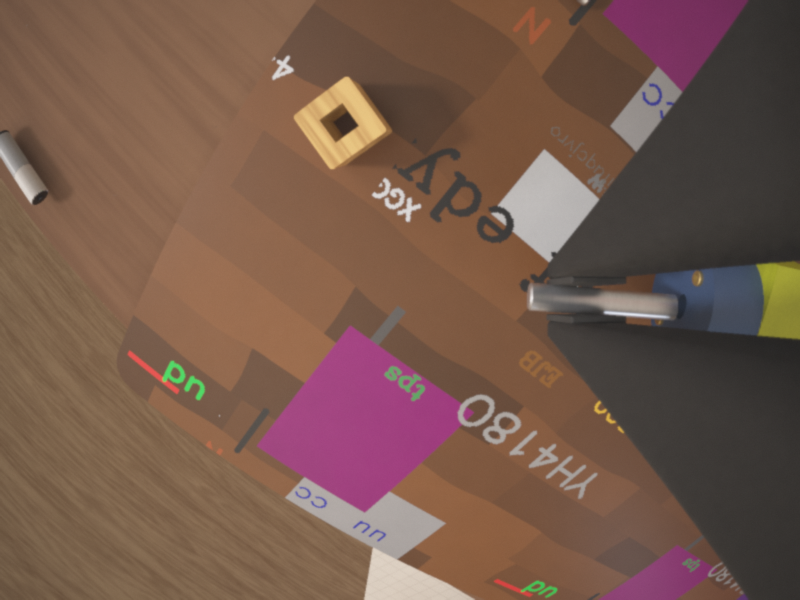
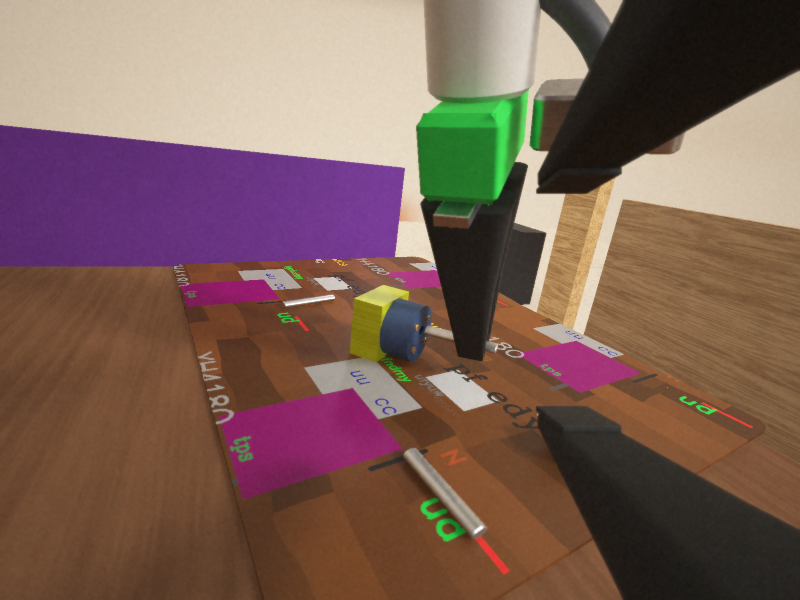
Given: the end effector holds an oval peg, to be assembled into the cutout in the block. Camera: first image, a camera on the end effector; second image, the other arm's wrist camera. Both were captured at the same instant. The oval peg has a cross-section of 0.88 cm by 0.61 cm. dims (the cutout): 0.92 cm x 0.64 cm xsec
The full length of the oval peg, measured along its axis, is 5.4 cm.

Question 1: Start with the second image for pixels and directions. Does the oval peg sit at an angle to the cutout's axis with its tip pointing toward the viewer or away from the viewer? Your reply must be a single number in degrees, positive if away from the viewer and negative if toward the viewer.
-1

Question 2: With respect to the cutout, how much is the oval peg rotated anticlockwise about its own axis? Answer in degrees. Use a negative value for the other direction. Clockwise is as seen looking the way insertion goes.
20

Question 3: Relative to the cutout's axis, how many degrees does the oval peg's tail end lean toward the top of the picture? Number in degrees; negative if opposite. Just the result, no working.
1
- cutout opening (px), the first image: (681, 306)
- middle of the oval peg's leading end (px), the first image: (674, 307)
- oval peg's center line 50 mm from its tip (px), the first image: (540, 297)
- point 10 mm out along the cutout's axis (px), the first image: (657, 303)
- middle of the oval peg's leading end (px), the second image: (425, 329)
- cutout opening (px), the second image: (421, 330)
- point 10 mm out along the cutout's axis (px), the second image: (433, 333)
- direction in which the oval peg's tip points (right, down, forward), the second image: [-0.90, -0.23, 0.37]
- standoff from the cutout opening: 3.6 mm
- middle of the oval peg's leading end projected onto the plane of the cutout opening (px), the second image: (421, 328)
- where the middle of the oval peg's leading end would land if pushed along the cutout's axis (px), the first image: (683, 308)
